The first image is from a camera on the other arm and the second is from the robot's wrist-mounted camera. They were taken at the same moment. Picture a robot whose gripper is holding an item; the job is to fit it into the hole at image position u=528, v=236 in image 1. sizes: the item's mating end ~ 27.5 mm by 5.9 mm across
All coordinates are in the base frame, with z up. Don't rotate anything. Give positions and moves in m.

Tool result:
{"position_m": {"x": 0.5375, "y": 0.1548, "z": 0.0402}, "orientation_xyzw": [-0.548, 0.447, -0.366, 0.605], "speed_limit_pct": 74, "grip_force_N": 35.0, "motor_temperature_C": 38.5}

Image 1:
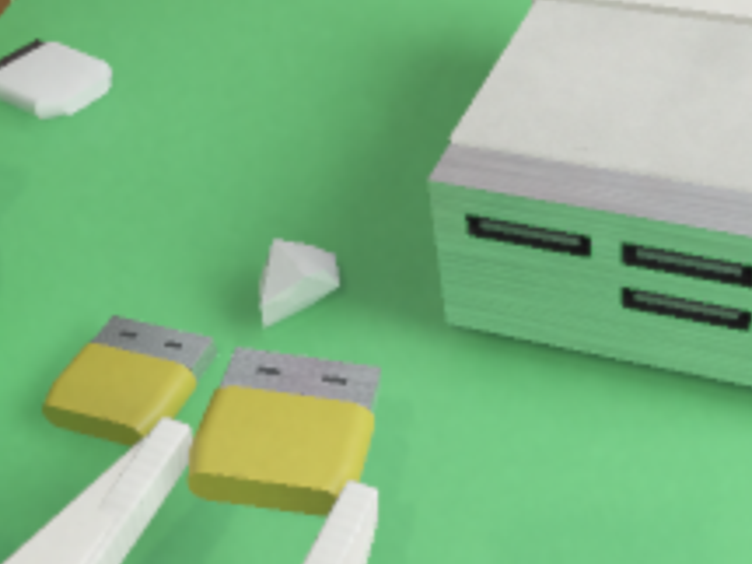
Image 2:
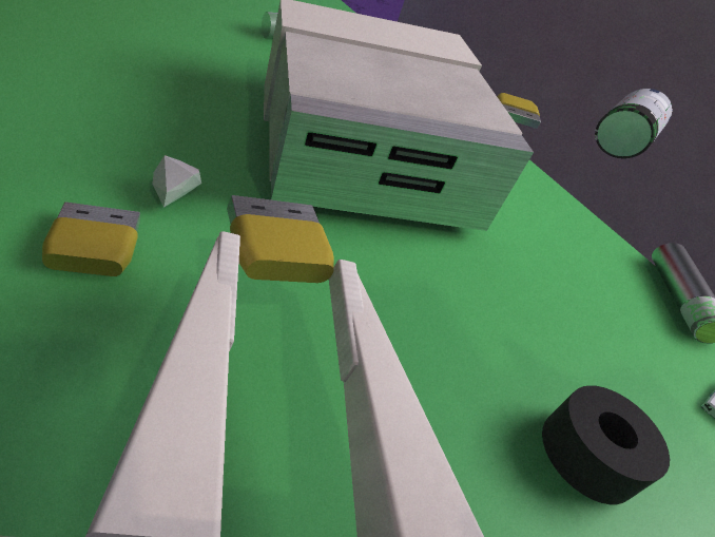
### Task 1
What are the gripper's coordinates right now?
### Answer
{"x": 0.5375, "y": 0.1548, "z": 0.0402}
